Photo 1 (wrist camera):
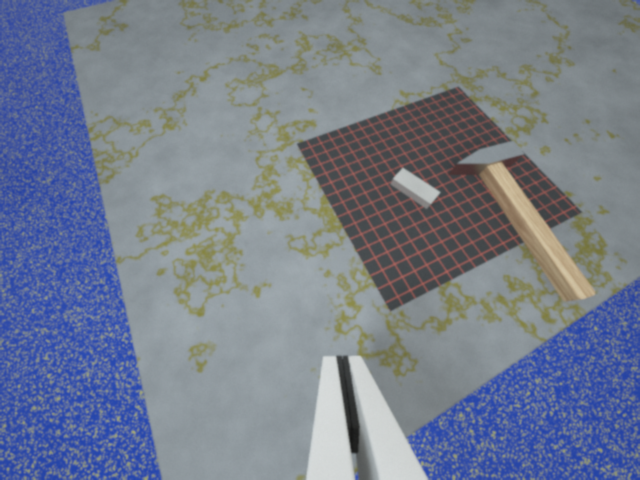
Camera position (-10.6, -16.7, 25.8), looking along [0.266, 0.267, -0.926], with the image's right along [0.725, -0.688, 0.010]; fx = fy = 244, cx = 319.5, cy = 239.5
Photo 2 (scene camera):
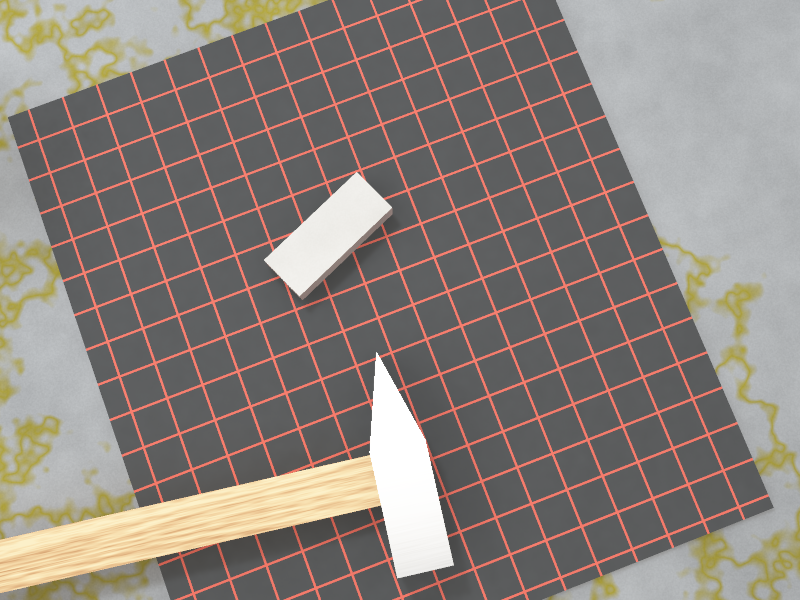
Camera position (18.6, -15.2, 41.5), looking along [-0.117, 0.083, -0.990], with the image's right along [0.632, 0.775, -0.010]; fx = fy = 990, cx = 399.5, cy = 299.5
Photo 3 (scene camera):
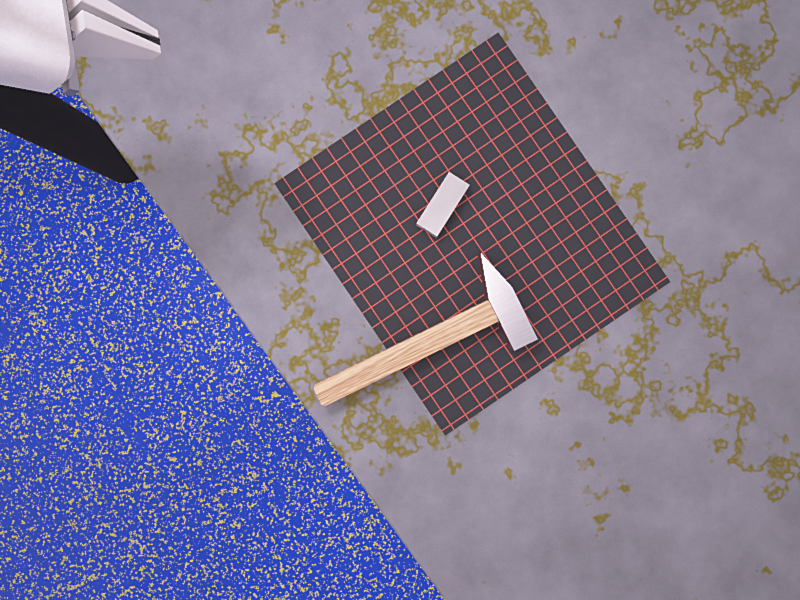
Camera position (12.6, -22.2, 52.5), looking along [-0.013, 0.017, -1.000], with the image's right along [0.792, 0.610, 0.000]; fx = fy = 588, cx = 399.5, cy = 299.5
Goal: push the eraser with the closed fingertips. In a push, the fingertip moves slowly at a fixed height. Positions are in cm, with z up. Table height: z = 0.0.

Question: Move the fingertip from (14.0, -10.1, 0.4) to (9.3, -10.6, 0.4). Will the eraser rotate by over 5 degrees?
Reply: Yes.
